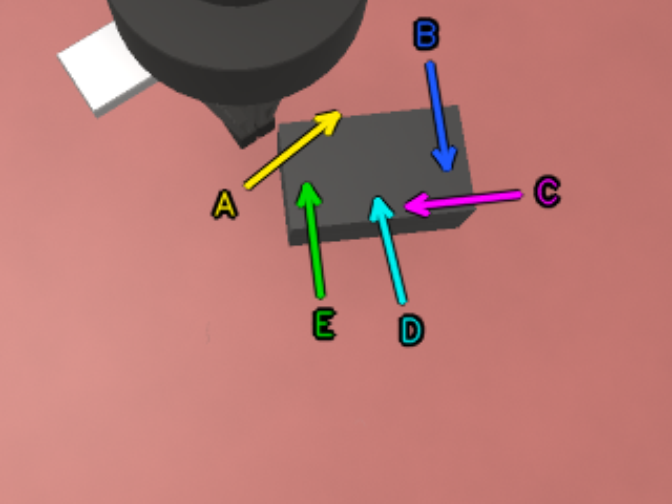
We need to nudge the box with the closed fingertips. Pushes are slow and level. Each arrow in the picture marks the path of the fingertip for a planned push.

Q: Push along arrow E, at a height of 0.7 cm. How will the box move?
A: It slides, and turns clockwise by about 40° (seen from above).
